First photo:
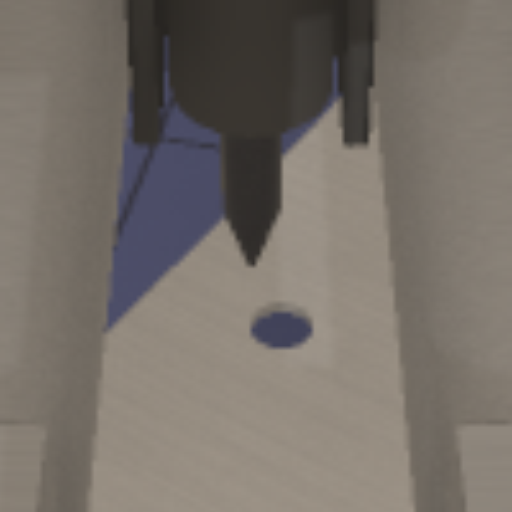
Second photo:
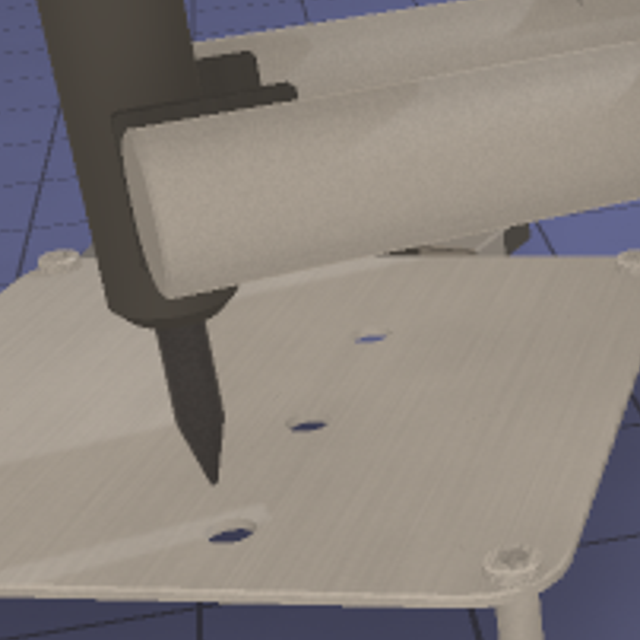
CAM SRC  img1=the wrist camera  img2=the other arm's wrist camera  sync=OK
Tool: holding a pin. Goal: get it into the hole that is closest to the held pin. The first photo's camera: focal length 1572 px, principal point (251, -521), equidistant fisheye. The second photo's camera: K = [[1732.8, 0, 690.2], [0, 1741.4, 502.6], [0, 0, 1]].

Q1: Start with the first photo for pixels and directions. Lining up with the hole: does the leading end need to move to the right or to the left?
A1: Right

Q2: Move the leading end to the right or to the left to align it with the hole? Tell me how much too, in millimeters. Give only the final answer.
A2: Right, 2.9 mm
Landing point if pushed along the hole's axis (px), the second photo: (226, 543)

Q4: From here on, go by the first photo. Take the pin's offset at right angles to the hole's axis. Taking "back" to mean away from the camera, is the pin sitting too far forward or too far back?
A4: too far back

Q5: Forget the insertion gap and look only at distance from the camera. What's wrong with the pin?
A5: Too far from the camera.

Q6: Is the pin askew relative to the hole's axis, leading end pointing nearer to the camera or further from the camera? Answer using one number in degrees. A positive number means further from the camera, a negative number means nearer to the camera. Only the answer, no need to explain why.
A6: -1
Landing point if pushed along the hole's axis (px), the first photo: (251, 316)
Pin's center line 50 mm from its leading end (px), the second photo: (120, 46)
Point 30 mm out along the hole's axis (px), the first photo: (285, 105)
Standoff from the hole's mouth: 8.0 mm
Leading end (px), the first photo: (251, 264)
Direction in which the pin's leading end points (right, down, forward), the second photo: [0.06, 0.88, 0.48]
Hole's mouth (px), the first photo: (281, 325)
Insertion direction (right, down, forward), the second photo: [0.04, 0.88, 0.47]
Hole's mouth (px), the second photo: (230, 530)
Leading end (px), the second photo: (214, 483)
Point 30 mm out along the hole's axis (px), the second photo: (184, 293)
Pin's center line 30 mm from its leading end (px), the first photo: (251, 23)
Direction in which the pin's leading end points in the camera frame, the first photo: [0.00, 0.95, 0.32]
